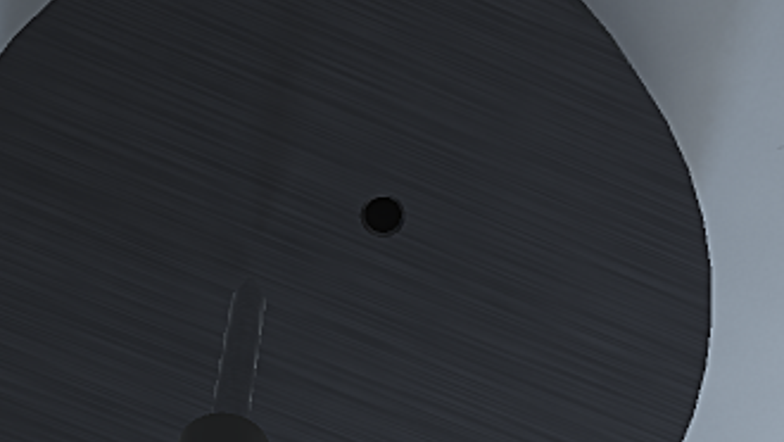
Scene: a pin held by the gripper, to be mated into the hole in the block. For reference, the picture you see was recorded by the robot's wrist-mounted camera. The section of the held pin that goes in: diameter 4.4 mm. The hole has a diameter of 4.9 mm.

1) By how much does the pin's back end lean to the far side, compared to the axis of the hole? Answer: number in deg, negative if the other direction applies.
12
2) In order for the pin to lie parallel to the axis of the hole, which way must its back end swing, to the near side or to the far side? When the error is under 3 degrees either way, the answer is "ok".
near side
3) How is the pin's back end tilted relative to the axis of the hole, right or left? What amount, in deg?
6 degrees right
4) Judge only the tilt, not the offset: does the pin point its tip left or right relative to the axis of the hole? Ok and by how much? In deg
6 degrees left
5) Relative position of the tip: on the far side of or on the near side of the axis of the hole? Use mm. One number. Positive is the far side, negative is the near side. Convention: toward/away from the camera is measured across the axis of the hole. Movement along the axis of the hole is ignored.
13
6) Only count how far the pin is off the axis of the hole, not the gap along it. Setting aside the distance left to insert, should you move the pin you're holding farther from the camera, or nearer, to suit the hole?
Nearer
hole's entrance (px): (382, 215)
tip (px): (252, 277)
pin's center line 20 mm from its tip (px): (239, 355)
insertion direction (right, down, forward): [0.03, -0.32, 0.95]
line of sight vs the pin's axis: 29 degrees
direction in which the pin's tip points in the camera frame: [0.00, -0.52, 0.85]
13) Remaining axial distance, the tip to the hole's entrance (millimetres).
Hard to tell when looking along the axis: probably 0 to 16 mm. A look from the side would settle it.
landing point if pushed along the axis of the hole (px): (254, 271)
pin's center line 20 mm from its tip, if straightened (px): (233, 321)
